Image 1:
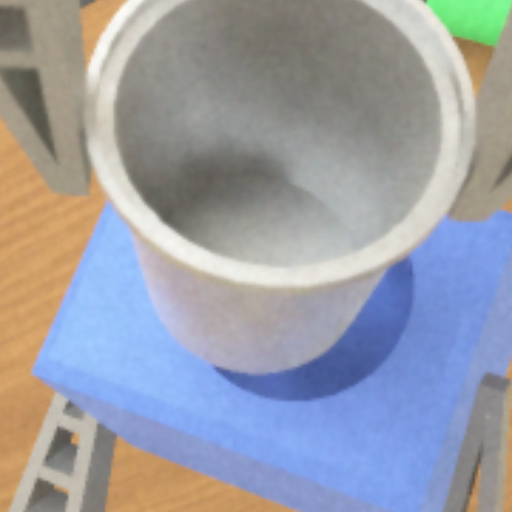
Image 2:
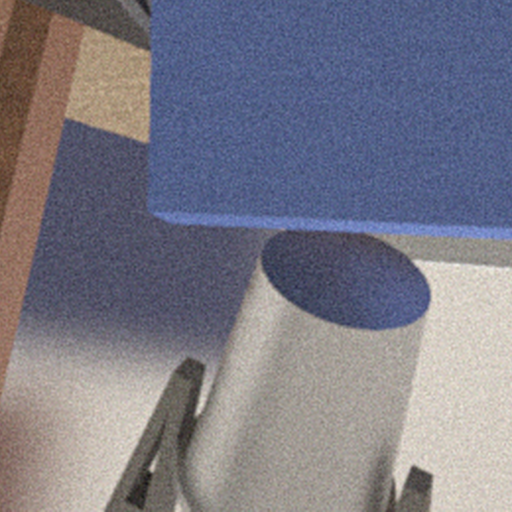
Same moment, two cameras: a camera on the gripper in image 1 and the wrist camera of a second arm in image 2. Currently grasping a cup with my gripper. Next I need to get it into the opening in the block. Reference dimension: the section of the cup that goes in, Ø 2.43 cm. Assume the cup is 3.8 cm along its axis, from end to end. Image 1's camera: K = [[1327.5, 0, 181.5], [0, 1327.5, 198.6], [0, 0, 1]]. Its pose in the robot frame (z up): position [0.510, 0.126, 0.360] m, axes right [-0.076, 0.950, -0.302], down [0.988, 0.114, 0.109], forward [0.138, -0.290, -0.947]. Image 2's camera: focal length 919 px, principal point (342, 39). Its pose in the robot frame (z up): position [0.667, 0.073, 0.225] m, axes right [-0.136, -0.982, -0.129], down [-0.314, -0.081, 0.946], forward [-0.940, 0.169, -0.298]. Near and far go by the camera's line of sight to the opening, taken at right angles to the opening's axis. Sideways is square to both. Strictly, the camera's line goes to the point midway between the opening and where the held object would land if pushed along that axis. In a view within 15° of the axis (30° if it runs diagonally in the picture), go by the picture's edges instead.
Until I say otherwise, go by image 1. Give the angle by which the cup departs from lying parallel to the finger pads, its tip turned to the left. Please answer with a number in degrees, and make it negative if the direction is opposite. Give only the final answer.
0
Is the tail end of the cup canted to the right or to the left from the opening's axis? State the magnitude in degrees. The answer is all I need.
14° right
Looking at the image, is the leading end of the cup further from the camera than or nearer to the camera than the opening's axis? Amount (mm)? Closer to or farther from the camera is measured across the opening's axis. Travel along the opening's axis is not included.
0.1 mm nearer
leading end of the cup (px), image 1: (254, 269)
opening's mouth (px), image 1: (296, 287)
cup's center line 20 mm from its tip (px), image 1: (266, 191)
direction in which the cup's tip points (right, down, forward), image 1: [-0.01, 0.43, 0.90]
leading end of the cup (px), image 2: (346, 273)
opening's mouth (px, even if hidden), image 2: (336, 181)
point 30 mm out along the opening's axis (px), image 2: (325, 380)
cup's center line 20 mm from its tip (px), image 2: (312, 388)
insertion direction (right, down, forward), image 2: [0.05, -0.98, -0.17]
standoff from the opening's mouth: 12.3 mm
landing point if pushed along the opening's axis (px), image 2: (351, 188)
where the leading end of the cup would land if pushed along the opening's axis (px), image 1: (273, 301)
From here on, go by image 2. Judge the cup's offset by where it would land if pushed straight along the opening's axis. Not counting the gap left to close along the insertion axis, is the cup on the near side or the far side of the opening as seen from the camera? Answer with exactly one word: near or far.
near
